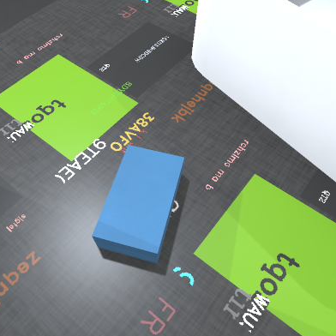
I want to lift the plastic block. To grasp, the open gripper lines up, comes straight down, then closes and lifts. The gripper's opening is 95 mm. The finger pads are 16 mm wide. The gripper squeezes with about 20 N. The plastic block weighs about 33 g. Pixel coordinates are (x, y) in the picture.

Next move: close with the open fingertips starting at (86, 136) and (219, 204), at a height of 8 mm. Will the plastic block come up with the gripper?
Yes.
